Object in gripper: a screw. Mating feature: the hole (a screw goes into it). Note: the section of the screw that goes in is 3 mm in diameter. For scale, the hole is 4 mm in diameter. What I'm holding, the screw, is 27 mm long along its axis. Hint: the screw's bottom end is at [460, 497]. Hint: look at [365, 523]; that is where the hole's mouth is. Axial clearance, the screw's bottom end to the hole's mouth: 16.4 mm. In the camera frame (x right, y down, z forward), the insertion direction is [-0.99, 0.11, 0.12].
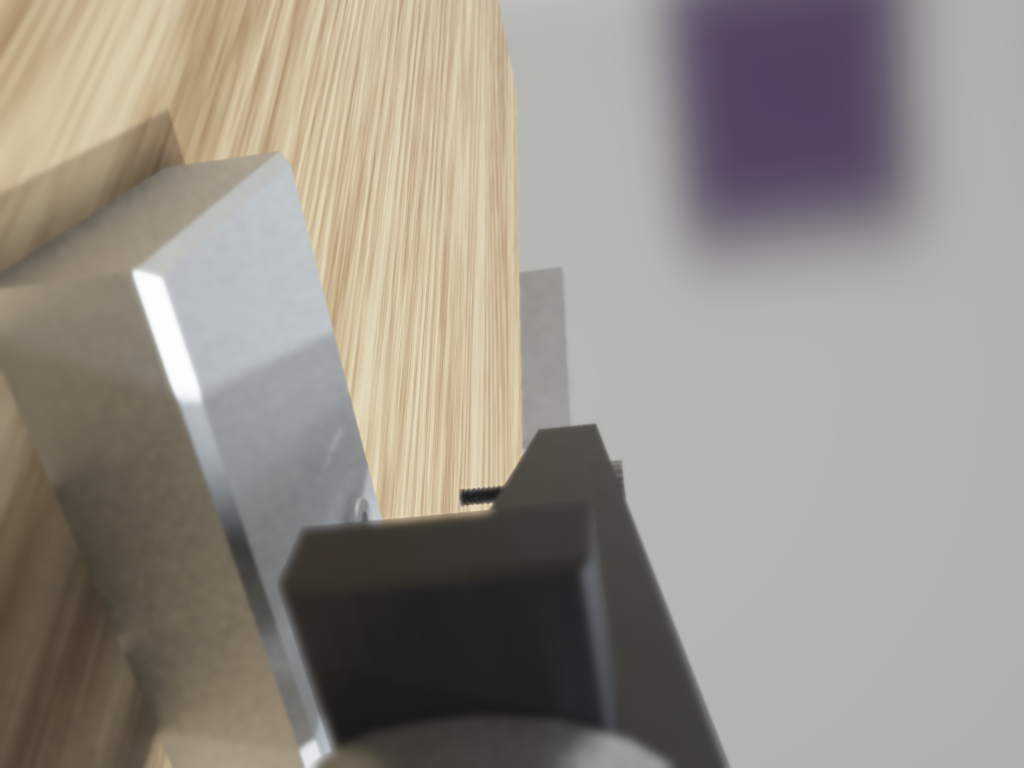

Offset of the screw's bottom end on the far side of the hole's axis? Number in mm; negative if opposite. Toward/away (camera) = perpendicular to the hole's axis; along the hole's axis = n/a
-0.5

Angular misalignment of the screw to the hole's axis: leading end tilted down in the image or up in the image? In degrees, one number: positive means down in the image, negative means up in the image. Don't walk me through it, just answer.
0

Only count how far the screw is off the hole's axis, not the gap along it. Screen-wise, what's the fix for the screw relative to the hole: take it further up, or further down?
Take it further down on the screen.

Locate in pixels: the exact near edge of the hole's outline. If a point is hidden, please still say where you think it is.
[361, 524]

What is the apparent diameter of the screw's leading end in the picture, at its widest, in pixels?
18

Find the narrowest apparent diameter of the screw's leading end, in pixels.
3

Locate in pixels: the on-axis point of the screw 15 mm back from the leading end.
[551, 489]

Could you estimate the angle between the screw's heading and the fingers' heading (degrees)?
90

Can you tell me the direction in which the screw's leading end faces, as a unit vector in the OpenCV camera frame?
[-0.99, 0.11, 0.12]

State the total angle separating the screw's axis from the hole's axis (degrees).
0
